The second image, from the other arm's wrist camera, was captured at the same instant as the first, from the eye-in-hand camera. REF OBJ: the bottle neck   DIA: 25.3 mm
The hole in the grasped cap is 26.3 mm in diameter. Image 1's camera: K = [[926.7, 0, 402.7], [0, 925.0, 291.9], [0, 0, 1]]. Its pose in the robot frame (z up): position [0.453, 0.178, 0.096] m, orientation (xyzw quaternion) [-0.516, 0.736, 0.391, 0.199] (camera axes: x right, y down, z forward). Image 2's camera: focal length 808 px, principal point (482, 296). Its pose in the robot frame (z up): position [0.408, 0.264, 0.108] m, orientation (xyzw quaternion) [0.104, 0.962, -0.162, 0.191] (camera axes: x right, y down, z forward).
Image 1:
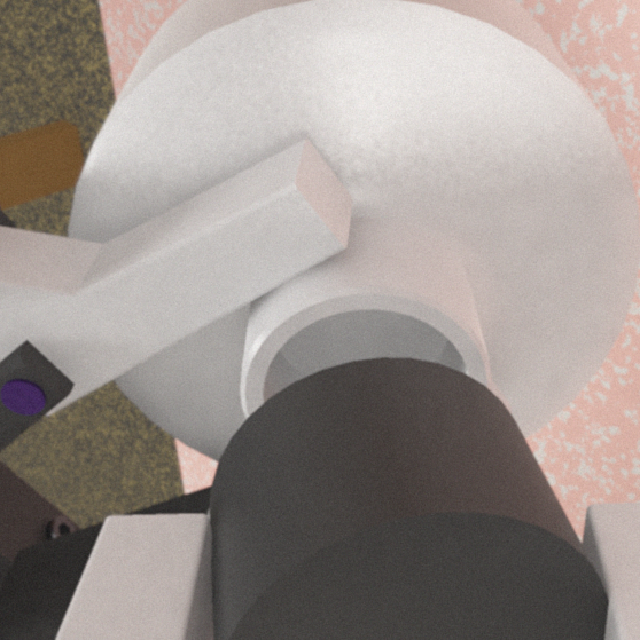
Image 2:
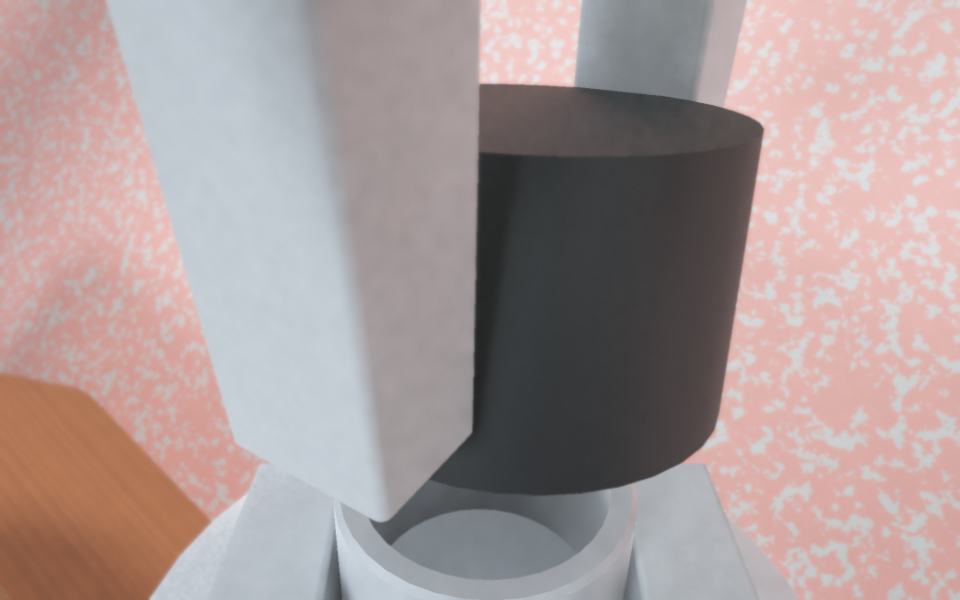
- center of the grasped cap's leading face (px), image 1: (372, 493)
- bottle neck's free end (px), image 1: (367, 395)
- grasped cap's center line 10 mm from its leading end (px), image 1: (393, 570)
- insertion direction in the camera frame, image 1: [-0.07, -0.53, 0.84]
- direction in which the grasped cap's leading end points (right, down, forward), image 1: [-0.20, -0.45, 0.87]
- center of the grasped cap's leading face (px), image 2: (518, 382)
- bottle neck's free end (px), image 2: (486, 479)
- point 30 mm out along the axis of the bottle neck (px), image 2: (499, 135)
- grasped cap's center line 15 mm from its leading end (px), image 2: (528, 187)
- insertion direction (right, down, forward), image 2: [-0.03, 0.86, 0.51]
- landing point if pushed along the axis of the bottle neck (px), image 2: (511, 491)
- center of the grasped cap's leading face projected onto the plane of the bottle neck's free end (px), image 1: (368, 414)
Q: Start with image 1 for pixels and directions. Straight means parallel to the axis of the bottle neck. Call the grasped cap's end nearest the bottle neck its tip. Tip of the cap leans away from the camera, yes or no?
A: Yes
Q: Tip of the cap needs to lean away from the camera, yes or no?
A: No
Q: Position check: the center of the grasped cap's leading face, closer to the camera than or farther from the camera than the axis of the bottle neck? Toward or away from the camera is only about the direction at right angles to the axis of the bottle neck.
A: farther
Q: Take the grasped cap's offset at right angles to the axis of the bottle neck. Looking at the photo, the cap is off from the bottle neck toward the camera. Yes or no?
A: No
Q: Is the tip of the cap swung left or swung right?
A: It's swung left.
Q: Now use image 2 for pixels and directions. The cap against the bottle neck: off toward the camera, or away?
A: toward the camera
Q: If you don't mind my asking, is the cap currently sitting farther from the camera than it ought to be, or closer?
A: closer
